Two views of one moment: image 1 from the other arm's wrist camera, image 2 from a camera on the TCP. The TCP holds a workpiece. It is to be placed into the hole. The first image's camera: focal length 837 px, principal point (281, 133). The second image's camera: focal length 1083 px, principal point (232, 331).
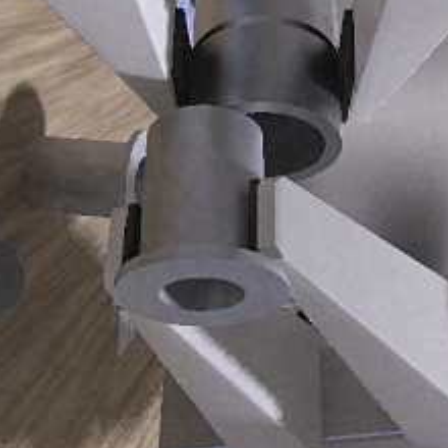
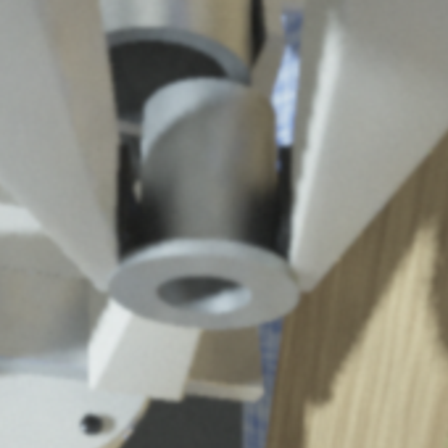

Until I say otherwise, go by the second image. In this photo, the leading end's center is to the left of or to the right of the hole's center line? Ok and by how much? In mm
Right, 8.1 mm
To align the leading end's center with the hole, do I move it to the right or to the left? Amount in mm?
Left, 8.1 mm
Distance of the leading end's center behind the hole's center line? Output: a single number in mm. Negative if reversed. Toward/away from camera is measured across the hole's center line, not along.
6.8
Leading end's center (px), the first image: (204, 138)
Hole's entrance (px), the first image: (263, 146)
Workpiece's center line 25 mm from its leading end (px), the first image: (202, 275)
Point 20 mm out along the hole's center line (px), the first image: (262, 253)
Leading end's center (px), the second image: (211, 117)
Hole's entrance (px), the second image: (155, 85)
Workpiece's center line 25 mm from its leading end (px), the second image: (204, 273)
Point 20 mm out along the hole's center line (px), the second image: (152, 213)
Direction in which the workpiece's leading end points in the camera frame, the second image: [0.03, -0.93, 0.36]
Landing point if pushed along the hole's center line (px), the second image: (211, 113)
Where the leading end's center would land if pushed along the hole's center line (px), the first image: (205, 135)
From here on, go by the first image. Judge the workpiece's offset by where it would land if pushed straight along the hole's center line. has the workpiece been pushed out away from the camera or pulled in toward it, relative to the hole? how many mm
pulled in toward the camera, 3.1 mm
